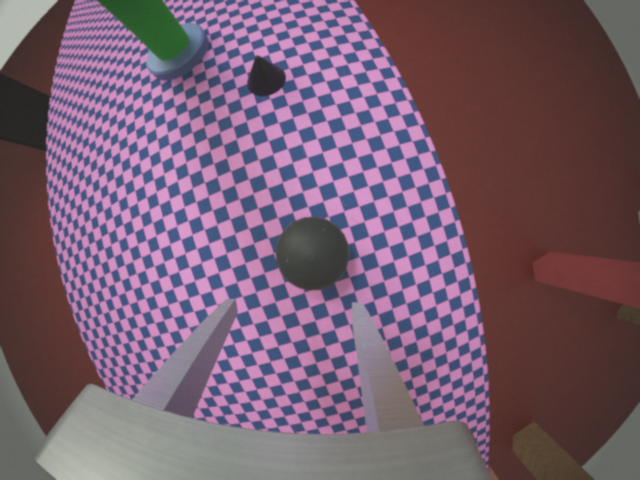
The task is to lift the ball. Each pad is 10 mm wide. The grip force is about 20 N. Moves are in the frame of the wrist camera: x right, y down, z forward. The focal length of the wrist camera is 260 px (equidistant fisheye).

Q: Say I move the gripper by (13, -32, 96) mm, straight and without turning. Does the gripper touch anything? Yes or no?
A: Yes

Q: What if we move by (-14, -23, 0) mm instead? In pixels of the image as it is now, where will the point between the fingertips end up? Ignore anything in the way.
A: (268, 269)

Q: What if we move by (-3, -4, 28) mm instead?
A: (292, 292)

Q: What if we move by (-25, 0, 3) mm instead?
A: (253, 305)

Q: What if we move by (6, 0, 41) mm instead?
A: (306, 293)
